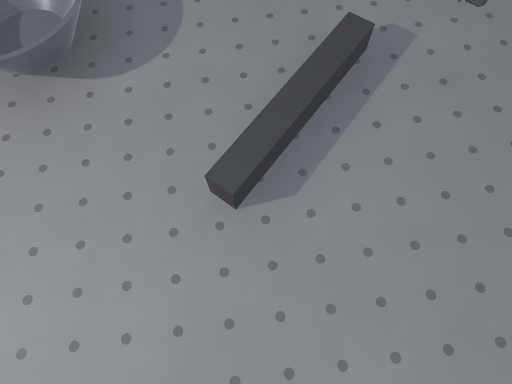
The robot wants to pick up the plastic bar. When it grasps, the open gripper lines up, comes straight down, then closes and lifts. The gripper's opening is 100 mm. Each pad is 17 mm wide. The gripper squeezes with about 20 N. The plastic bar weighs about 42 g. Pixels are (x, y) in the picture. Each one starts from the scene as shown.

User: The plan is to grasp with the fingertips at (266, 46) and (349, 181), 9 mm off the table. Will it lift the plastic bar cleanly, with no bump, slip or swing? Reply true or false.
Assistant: true

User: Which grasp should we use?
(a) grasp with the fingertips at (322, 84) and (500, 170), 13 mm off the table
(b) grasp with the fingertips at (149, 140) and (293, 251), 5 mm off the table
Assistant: (b)

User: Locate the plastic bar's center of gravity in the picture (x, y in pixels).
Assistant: (296, 104)

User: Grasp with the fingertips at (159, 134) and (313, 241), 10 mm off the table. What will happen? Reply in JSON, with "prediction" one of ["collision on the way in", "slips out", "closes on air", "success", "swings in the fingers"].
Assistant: {"prediction": "success"}

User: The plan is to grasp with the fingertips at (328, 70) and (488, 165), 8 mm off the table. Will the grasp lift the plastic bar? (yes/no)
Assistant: no

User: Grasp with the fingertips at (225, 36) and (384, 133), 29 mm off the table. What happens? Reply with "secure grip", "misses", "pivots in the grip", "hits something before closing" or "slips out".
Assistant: misses

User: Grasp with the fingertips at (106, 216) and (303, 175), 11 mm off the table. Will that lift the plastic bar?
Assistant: No
